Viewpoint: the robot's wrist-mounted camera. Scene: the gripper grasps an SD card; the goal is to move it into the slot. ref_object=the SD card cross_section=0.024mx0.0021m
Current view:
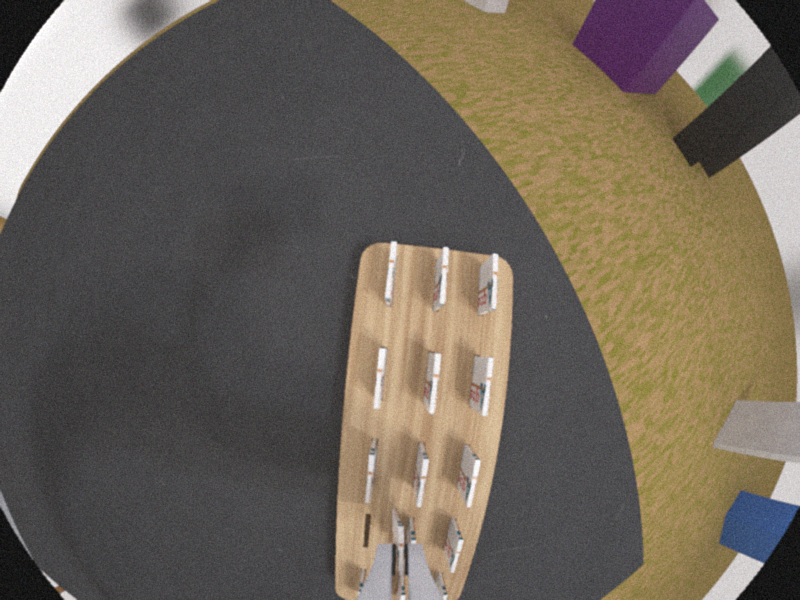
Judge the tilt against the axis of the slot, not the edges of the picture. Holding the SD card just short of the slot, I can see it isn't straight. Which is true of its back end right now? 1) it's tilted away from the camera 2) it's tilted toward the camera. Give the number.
2
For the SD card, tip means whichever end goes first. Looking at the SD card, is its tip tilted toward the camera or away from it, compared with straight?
away
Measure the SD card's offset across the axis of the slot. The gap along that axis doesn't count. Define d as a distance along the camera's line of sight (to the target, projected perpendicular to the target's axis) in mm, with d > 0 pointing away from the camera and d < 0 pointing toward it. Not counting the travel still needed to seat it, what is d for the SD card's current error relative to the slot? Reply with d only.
-8
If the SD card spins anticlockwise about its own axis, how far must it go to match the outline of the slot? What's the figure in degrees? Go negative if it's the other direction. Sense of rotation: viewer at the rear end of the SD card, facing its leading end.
-6
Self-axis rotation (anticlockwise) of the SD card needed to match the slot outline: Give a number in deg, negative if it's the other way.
-6
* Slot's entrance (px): x=366, y=531
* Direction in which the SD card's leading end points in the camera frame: [-0.10, 0.48, 0.87]
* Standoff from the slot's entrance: 6 mm
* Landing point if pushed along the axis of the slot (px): x=394, y=523
